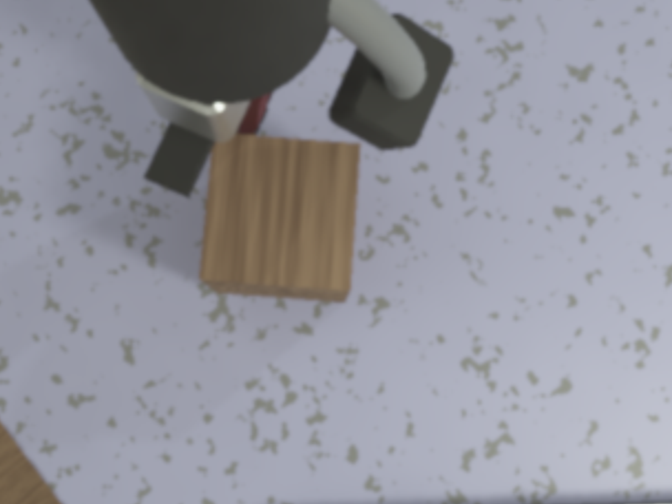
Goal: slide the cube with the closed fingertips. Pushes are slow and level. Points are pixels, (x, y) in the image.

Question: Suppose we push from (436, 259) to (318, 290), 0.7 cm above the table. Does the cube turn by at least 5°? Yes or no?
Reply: Yes
